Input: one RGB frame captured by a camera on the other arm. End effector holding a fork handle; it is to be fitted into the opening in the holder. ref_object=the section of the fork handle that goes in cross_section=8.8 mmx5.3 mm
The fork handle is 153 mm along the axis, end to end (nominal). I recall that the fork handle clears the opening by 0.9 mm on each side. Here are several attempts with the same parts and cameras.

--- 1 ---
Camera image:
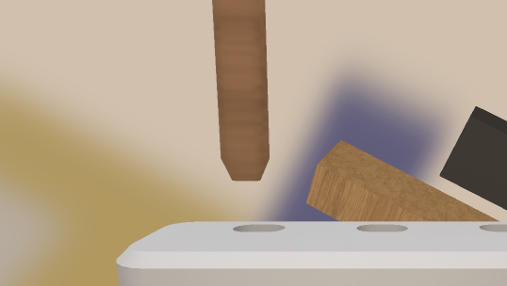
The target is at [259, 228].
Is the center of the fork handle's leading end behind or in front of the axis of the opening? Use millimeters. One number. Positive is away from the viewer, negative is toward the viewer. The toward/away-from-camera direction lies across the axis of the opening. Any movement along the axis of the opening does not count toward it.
-8.1
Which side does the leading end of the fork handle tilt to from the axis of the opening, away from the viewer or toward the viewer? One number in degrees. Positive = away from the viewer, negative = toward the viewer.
+3
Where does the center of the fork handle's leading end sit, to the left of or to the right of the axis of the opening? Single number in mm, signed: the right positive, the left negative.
-2.0
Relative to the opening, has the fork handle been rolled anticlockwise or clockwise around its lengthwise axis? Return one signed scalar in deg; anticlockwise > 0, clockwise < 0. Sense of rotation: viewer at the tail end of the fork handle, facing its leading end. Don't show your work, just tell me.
+1

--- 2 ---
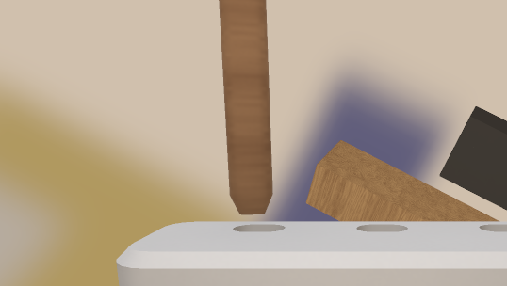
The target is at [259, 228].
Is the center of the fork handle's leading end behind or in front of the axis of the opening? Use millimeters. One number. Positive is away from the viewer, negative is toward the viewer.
+2.3
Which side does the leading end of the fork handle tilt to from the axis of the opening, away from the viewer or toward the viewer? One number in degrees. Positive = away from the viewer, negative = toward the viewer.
0
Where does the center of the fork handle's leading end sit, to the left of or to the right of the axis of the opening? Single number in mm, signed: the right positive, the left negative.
-1.2
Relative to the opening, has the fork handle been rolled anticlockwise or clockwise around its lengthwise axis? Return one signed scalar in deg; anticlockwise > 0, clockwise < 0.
+16

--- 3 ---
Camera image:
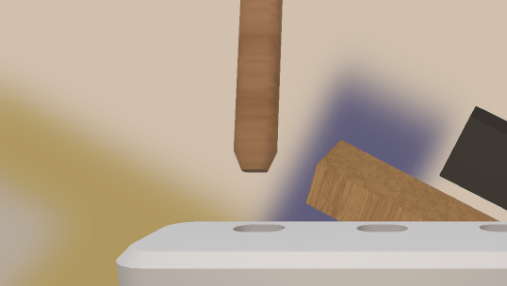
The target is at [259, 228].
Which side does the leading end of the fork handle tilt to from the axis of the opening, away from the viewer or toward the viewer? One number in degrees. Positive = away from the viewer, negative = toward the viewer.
-18
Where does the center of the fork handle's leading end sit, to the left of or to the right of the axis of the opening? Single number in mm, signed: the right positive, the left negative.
-0.3
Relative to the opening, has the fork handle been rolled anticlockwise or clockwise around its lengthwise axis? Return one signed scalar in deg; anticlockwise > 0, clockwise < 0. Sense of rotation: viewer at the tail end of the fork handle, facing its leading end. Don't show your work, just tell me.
-4

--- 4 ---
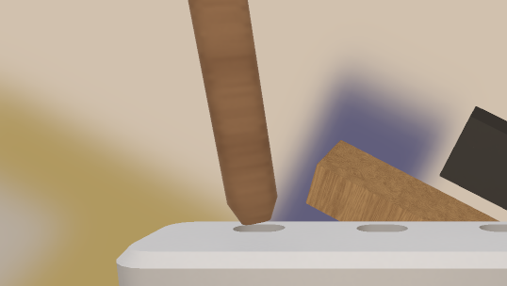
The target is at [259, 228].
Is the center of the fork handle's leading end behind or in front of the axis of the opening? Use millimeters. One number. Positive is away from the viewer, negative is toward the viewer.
-13.4
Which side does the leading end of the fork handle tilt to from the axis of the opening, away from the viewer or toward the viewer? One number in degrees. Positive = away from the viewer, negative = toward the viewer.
+7
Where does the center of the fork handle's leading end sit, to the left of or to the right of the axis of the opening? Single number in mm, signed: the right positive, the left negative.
-0.5
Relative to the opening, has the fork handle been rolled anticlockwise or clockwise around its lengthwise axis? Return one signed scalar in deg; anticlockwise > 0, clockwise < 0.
+21

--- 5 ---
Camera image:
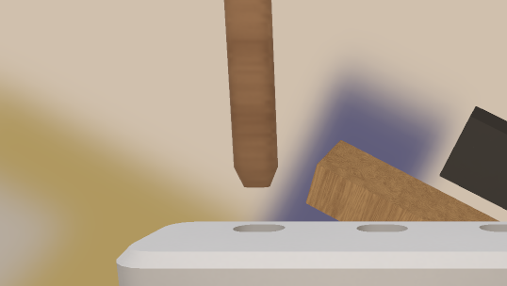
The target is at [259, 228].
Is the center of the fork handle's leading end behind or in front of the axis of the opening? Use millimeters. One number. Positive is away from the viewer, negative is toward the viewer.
0.0
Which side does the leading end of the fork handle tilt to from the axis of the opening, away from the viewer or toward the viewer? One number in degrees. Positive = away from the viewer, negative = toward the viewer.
0
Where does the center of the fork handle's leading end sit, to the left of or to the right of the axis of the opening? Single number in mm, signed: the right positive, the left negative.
0.0
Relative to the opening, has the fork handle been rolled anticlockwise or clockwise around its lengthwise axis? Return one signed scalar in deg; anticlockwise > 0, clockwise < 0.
0

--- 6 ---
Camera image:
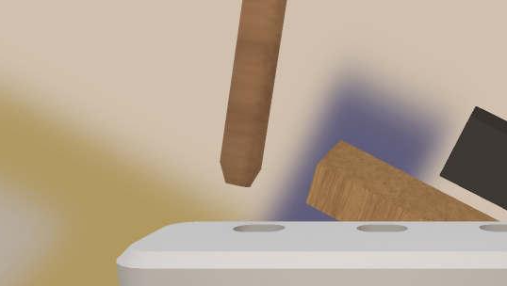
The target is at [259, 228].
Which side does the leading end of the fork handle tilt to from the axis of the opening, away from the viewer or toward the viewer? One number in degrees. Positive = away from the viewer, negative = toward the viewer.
-2
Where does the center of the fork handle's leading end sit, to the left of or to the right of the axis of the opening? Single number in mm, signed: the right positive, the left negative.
-3.8
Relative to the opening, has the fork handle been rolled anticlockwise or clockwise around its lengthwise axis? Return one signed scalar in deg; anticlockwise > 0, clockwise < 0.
-21

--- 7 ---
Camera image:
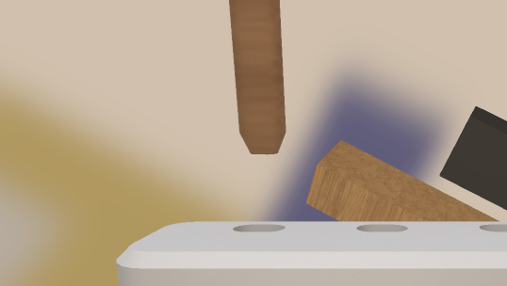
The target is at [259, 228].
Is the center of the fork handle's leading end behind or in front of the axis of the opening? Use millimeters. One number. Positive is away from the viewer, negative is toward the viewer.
-4.1
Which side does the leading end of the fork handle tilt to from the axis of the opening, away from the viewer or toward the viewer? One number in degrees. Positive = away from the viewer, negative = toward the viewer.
+6
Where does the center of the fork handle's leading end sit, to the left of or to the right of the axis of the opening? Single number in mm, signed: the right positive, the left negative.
+1.7
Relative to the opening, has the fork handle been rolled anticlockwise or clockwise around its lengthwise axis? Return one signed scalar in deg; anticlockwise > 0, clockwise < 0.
0

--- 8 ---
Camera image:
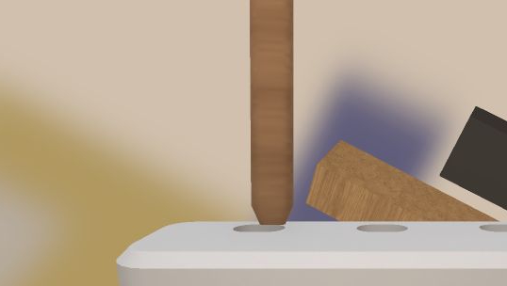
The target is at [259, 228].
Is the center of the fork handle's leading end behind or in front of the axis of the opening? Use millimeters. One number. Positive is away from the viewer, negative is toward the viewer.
+1.3
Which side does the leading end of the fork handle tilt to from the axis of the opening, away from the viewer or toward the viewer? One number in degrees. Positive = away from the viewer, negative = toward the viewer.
-8
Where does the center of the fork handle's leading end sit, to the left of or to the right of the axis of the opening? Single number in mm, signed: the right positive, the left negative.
+2.8
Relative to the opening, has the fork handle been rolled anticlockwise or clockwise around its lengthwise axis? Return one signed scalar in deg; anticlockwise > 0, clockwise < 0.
+8
